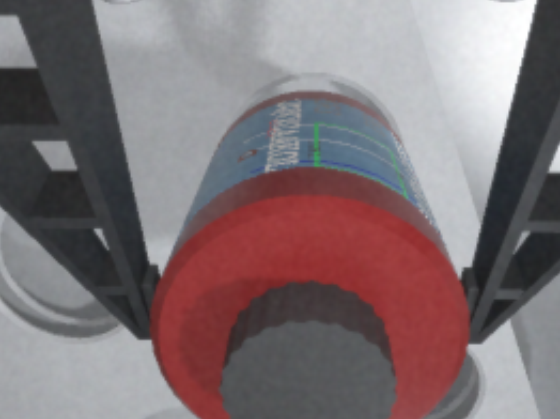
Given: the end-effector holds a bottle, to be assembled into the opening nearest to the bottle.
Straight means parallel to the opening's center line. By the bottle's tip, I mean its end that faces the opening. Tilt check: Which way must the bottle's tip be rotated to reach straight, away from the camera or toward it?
The tip must be rotated 2.2° away from the camera.

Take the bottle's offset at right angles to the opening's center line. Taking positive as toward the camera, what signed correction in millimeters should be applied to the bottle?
-4.4 mm

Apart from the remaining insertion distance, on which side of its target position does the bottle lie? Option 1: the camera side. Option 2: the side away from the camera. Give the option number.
1

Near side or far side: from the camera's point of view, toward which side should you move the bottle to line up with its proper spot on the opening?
Far side
